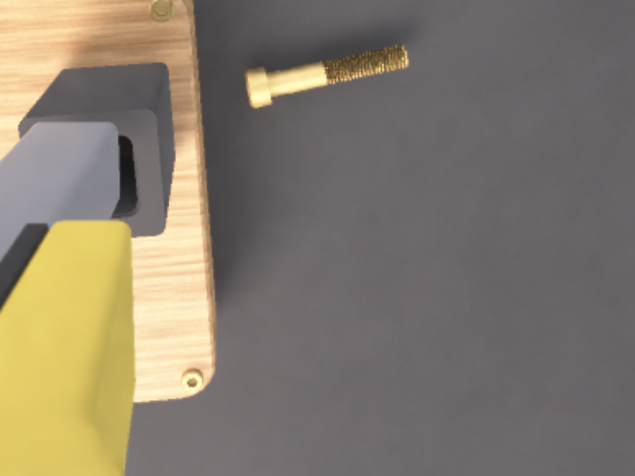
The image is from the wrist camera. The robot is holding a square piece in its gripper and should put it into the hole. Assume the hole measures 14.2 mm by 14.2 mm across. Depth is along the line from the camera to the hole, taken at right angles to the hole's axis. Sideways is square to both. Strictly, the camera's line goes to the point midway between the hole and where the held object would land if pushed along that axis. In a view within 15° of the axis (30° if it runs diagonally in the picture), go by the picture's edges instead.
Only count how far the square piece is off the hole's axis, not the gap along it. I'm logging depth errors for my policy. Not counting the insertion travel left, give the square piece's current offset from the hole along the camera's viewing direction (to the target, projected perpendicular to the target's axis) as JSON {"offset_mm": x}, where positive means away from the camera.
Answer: {"offset_mm": -5.4}
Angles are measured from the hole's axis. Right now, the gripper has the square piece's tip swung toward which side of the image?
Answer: Right
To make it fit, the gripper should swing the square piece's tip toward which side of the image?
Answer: Left
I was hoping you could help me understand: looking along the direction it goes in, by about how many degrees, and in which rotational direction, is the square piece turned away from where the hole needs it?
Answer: 3° clockwise
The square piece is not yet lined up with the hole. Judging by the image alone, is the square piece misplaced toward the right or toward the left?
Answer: Toward the left
